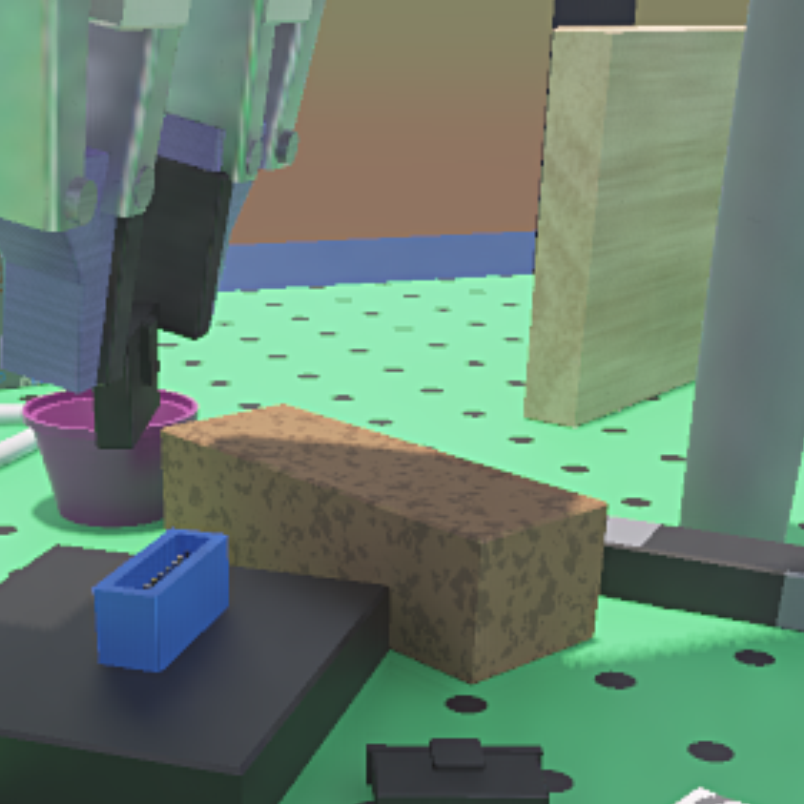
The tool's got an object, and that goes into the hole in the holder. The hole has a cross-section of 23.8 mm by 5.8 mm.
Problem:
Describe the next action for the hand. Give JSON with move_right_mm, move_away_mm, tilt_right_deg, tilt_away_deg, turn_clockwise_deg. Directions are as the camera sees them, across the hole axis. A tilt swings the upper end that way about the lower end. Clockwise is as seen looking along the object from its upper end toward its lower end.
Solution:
{"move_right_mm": 3.8, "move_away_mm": 3.7, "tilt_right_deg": 0, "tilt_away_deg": 0, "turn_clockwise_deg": 15}

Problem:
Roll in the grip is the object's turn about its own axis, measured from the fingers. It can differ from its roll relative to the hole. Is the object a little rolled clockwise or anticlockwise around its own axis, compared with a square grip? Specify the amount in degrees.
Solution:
anticlockwise, 15 degrees
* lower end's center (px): (129, 426)
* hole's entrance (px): (163, 560)
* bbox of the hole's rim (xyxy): [110, 533, 212, 590]
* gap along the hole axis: 20.6 mm
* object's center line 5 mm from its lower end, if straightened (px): (127, 389)
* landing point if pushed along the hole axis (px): (138, 570)
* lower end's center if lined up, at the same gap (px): (156, 419)
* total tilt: 0 degrees
